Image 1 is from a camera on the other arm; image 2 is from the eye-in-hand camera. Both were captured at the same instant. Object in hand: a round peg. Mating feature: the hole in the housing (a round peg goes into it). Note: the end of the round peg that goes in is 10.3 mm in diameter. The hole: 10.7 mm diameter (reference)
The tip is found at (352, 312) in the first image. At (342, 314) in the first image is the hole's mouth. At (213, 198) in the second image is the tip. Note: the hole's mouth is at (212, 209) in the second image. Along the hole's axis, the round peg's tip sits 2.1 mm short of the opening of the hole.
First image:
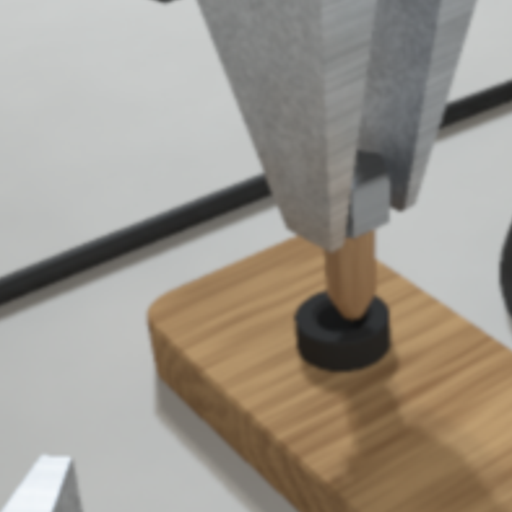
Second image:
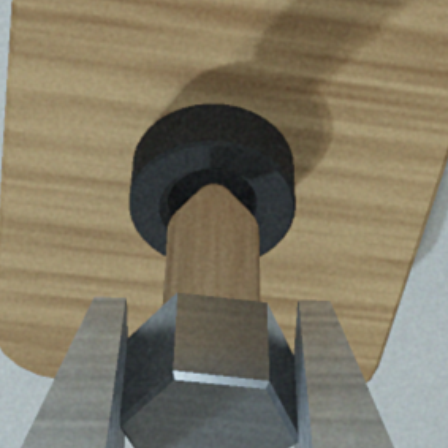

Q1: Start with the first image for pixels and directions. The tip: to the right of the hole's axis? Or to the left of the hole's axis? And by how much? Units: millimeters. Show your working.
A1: Tip at (352, 312), hole at (342, 314)
Gap along the axis ≈ 2.1 mm
Pushed straight in, it lands at (353, 321)
Its miss has a component of 11.0 px to the right
Scale that way ≈ 4.83 px/mm
Offset = 11.0 / 4.83 = 2.3 mm
Answer: right, 2.3 mm
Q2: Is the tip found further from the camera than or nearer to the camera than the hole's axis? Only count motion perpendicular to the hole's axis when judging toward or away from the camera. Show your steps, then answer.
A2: The first image: tip at (352, 312), hole at (342, 314)
The second image: tip at (213, 198), hole at (212, 209)
Let g be the gap along the axis, d the offset away from the first image's camera, and s the offset to the right in the first image
s ≈ 2.3 mm
In the first image it looks 0.1 mm out along the axis: 0.81 g + 0.59 d = 0.1
In the second image it looks 0.1 mm across the axis (right is positive): -0.68 d - 0.73 s = 0.1
Solving: g = 2.0 mm, d = -2.6 mm
Answer: nearer
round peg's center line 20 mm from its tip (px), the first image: (348, 230)
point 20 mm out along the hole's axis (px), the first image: (337, 233)
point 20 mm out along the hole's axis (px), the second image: (209, 332)
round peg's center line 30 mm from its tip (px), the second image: (209, 398)
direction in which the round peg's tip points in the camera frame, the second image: [-0.01, -0.59, 0.80]
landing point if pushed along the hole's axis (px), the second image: (214, 186)
